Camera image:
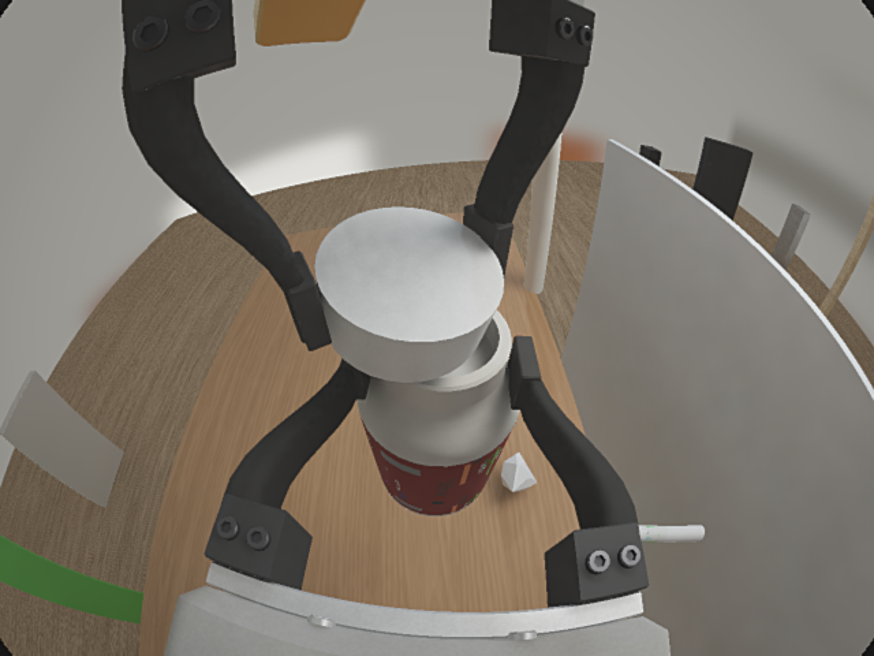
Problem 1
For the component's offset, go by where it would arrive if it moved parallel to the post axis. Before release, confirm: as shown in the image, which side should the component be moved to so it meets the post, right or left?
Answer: Right

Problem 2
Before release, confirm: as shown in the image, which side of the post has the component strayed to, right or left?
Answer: Left

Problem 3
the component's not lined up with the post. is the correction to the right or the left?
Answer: to the right

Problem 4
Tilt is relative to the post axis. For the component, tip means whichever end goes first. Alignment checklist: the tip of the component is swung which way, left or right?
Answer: left

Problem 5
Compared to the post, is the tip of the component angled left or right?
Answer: Left.

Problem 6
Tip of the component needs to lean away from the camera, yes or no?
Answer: No

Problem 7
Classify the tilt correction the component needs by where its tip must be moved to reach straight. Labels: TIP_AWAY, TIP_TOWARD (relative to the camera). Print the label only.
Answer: TIP_TOWARD
